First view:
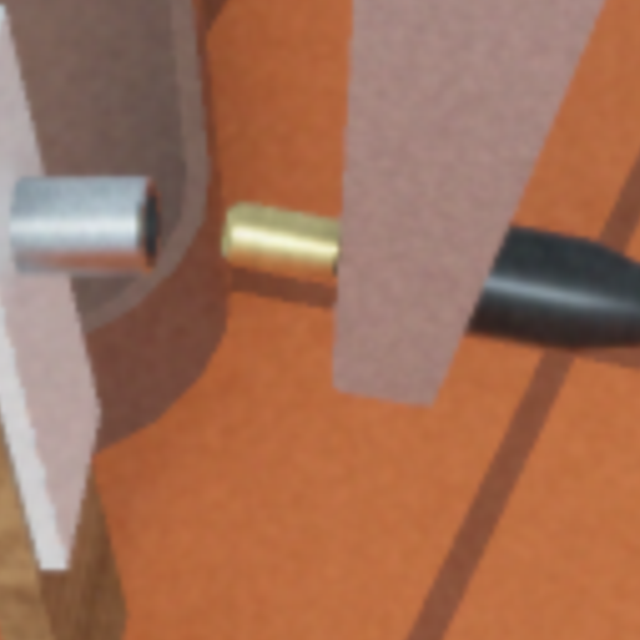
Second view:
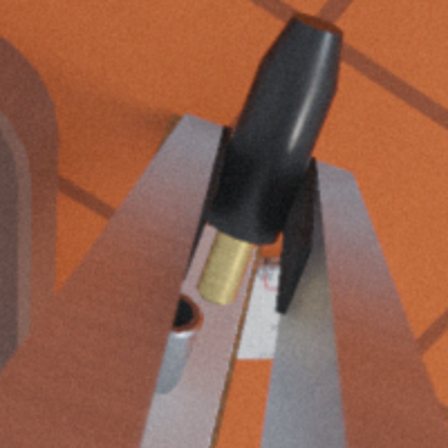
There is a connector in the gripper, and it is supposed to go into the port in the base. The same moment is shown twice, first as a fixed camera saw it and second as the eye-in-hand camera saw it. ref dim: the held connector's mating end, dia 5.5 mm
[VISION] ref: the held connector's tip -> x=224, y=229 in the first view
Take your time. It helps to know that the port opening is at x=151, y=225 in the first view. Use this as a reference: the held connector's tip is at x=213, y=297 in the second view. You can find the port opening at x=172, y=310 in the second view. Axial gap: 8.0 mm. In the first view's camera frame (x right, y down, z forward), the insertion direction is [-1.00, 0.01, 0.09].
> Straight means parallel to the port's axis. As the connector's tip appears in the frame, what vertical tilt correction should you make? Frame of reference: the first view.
Tip tilted down
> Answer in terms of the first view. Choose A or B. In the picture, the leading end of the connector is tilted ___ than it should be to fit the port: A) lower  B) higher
B
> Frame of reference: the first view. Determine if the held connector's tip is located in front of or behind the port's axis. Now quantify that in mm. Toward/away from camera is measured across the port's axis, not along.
5.6 mm in front
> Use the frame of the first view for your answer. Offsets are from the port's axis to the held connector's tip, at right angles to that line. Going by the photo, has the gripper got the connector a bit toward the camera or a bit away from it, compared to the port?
A bit toward the camera, 5.6 mm.
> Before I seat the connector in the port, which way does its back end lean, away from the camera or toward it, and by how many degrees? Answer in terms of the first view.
Away from the camera, by 11 degrees.
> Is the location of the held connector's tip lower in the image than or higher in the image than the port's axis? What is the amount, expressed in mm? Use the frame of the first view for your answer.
0.4 mm lower
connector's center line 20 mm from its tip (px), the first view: x=443, y=269
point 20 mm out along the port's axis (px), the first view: x=367, y=223
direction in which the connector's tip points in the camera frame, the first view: [-0.98, -0.19, -0.10]
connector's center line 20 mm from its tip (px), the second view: x=264, y=163
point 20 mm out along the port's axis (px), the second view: x=214, y=202
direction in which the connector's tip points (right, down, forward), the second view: [-0.35, 0.90, 0.24]
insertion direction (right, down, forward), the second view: [-0.33, 0.80, 0.49]
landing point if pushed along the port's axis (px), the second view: x=196, y=338
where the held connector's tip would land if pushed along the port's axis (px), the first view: x=137, y=230
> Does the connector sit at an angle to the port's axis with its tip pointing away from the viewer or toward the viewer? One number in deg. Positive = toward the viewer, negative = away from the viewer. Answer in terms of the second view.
16
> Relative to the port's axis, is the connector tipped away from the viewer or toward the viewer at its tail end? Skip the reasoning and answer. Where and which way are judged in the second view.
away
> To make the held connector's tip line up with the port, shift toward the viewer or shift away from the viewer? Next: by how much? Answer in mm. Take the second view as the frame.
3.4 mm away
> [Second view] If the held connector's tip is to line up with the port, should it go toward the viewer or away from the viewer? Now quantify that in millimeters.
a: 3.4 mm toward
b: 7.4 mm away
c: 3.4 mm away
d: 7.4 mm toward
c
